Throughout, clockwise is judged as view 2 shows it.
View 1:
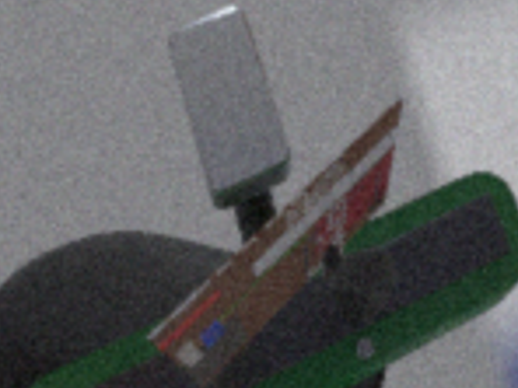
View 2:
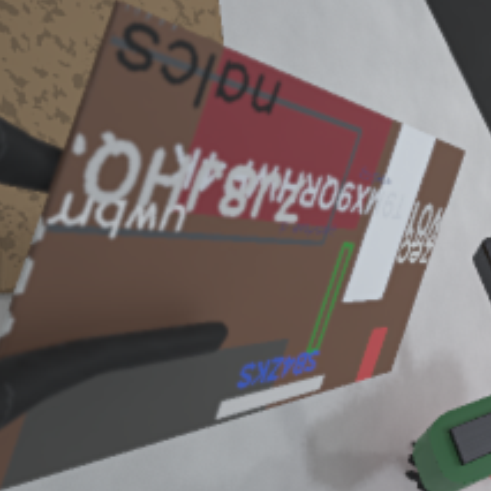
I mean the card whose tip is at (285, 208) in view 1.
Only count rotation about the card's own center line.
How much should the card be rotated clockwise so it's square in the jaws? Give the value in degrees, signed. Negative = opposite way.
-20
